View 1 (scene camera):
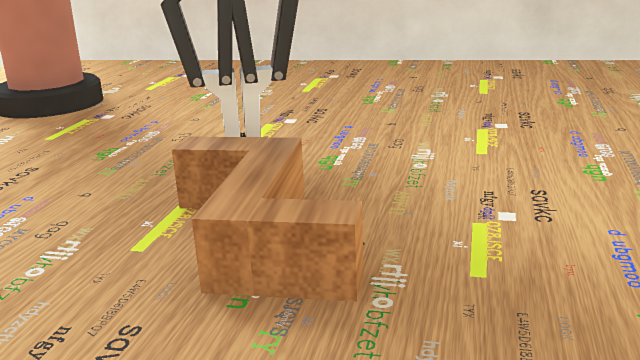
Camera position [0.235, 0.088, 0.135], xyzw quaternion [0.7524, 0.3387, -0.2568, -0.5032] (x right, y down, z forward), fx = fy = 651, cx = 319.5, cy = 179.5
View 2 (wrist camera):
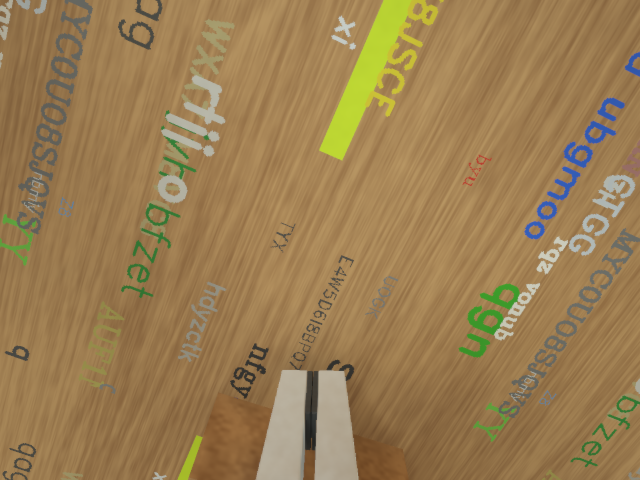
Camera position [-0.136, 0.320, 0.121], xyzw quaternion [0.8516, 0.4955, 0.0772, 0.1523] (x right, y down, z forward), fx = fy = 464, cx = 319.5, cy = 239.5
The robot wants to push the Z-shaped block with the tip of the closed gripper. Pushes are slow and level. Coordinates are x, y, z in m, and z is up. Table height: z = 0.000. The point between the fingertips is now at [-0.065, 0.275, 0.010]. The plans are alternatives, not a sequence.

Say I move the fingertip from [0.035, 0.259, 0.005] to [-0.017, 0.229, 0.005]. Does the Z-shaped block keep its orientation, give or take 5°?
Yes.

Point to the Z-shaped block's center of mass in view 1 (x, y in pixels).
[257, 205]

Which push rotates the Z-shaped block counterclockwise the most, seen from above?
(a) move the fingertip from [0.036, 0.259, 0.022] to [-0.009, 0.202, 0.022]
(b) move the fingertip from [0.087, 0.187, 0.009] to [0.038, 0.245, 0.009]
(b)
